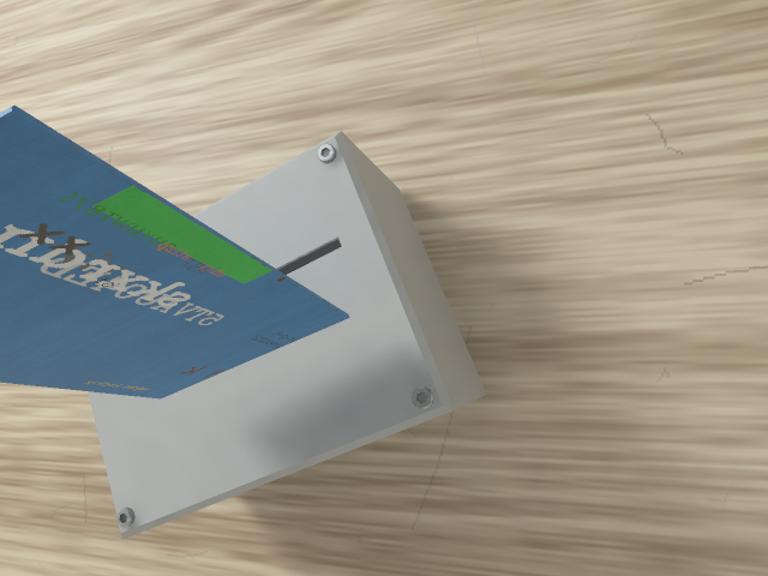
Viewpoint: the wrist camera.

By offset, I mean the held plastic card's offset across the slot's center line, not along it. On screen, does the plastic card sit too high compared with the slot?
No
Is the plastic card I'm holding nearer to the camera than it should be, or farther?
It's nearer than it should be.
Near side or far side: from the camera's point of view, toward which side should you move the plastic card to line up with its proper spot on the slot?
Far side
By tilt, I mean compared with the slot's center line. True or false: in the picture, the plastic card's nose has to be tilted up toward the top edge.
True
